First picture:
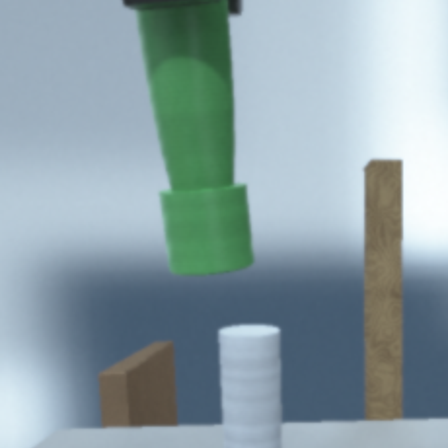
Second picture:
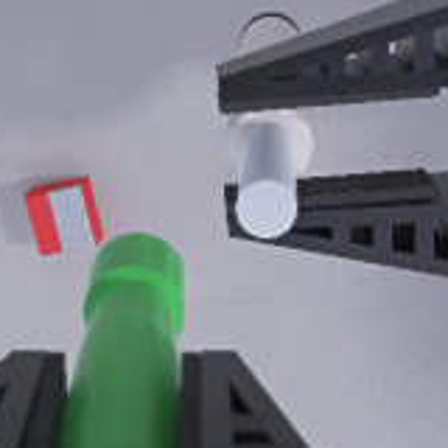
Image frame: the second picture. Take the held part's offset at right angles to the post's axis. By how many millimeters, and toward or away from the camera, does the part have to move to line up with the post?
10 mm toward the camera.

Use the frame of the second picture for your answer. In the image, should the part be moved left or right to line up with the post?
Right

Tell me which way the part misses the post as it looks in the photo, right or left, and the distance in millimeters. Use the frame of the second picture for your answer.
Left, 15 millimeters

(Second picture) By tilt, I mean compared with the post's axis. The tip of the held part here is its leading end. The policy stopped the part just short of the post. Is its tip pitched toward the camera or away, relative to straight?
Its tip is pitched toward the camera.

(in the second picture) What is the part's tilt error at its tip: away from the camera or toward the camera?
The tip is off by 2.9° toward the camera.

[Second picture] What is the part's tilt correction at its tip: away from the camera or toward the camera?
The tip needs 2.9° away from the camera.

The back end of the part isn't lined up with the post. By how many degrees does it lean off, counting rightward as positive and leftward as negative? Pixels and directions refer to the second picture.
+4.2°

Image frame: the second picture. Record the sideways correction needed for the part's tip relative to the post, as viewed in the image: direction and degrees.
Right, 4.2°

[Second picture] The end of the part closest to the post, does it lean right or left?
It leans left.
